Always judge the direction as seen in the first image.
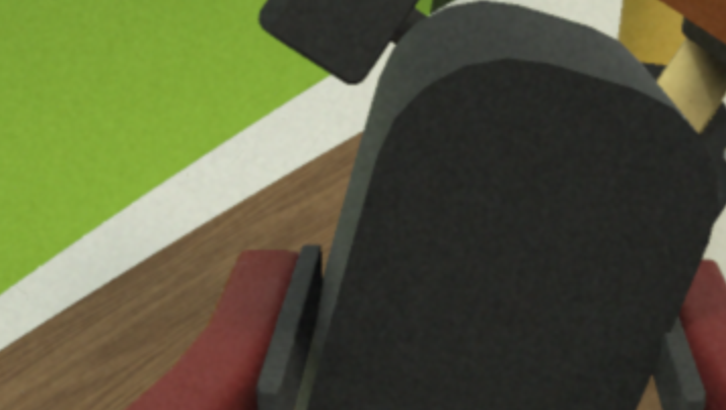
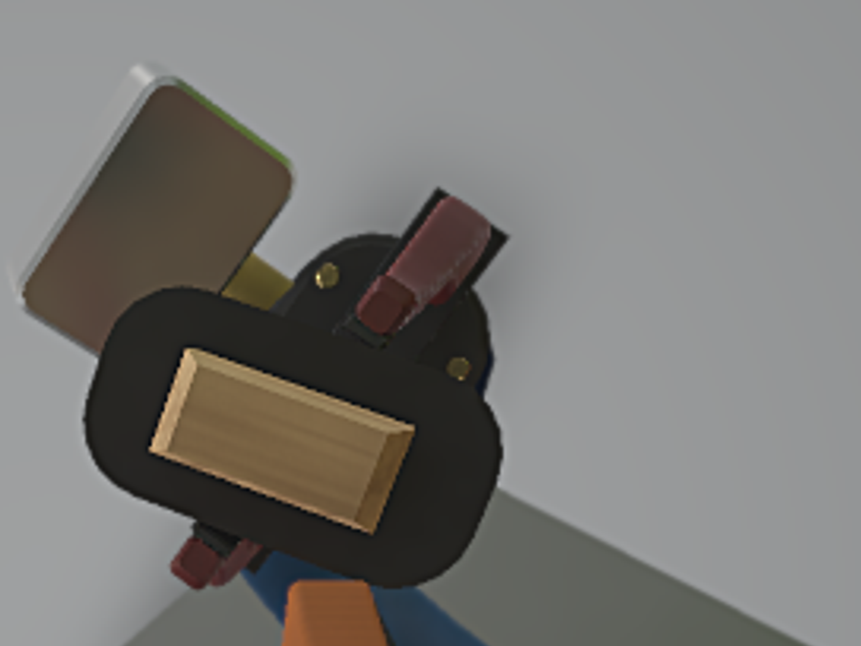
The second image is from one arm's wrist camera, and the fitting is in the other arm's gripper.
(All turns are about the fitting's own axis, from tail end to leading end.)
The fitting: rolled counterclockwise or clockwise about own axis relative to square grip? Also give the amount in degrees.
16° clockwise
